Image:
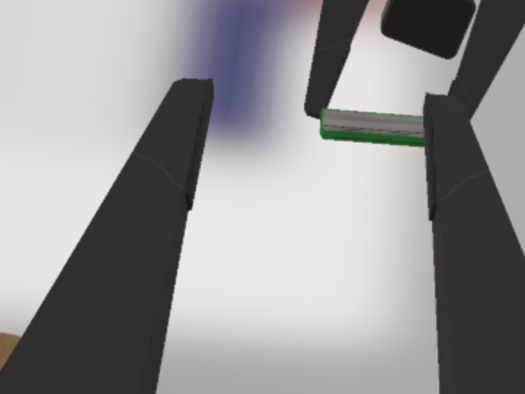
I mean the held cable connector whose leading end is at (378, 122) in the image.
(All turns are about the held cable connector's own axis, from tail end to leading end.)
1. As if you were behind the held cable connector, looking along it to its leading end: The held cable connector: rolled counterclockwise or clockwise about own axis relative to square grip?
clockwise

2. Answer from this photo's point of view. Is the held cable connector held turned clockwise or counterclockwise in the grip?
counterclockwise

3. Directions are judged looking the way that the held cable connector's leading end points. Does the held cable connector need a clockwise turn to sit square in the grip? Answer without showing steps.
no

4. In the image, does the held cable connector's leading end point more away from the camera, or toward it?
toward
